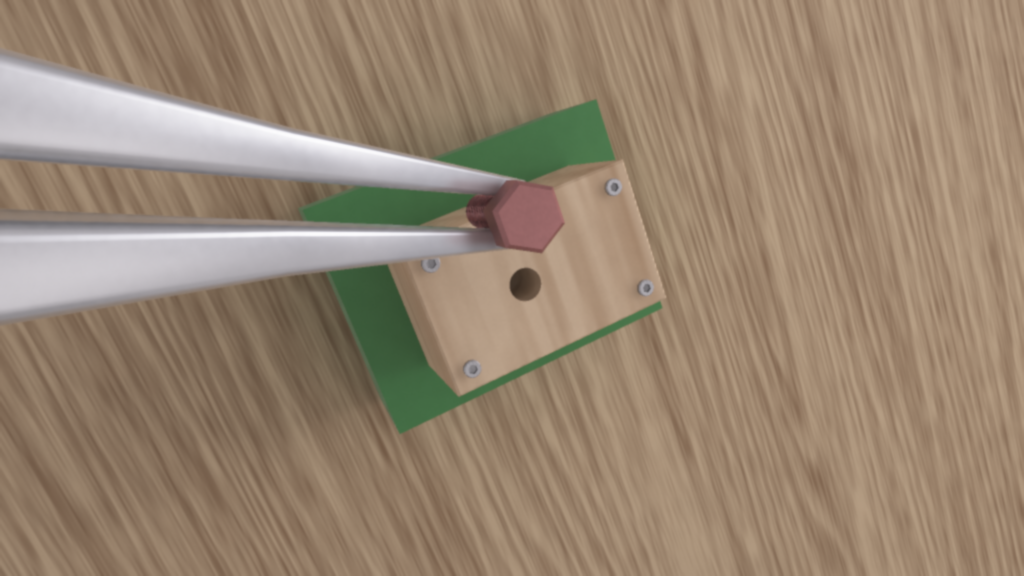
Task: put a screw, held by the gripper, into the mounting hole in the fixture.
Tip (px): (481, 211)
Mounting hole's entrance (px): (525, 284)
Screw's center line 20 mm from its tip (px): (510, 214)
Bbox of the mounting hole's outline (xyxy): [509, 267, 541, 301]
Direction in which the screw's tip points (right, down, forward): [-0.32, -0.14, 0.94]
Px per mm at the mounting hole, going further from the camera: 3.7
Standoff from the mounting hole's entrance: 11.0 mm
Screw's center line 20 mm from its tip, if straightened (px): (510, 212)
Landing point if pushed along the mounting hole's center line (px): (469, 210)
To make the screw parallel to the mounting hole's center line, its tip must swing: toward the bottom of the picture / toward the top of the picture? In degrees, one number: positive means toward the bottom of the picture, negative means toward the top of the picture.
1
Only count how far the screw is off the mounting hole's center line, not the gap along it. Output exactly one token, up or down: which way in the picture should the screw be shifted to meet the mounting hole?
down
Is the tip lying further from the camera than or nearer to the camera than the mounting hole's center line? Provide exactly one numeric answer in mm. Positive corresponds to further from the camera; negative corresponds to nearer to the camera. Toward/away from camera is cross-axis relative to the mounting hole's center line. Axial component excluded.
-18.2
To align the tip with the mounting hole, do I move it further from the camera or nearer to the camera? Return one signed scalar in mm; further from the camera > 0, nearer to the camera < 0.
18.2
